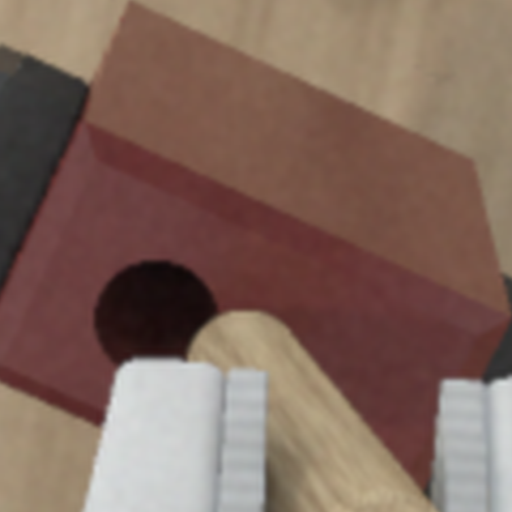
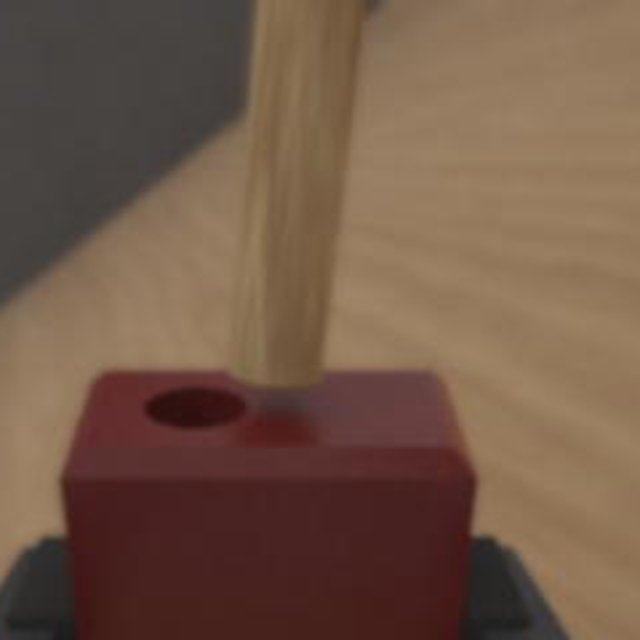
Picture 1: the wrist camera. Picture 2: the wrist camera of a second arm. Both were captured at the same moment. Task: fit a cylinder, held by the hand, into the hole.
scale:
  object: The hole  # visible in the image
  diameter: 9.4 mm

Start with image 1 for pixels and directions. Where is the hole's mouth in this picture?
(156, 320)
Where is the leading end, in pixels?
(243, 365)
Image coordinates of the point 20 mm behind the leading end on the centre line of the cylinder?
(281, 420)
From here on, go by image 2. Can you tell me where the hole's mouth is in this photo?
(195, 407)
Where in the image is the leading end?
(273, 381)
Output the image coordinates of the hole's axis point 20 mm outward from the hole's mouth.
(186, 172)
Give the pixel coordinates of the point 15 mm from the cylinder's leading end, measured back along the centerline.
(291, 202)
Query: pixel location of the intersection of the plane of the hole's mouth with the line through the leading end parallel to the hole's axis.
(273, 406)
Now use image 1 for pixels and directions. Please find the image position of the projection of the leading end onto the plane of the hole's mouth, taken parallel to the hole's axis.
(243, 356)
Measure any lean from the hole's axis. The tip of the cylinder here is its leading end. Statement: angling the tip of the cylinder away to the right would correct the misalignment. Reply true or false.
true
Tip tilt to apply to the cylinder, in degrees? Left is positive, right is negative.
-8°
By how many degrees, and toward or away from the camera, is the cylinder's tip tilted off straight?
7 degrees, away from the camera.
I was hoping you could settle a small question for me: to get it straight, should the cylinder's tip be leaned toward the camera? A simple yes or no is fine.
Yes
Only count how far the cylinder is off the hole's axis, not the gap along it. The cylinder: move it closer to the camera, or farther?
Closer
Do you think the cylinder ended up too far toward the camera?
No
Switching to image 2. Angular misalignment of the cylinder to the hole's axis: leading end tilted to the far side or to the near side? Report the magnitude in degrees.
9° to the near side
